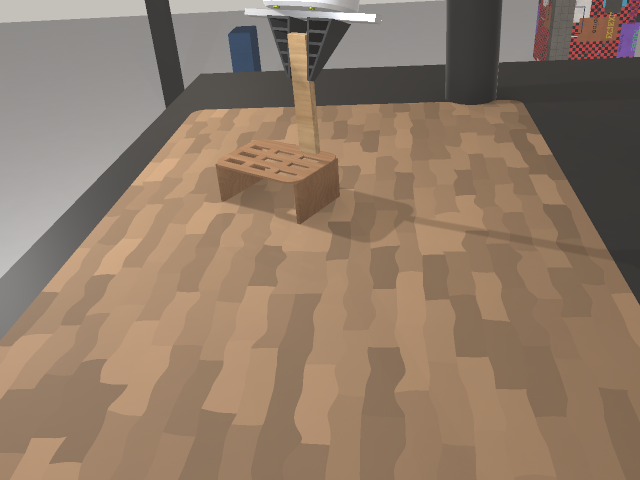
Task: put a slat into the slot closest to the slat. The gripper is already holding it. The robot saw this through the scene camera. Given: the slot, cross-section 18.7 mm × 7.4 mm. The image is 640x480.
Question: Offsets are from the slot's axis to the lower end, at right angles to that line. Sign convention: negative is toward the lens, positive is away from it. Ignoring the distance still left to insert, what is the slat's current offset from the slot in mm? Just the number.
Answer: -4
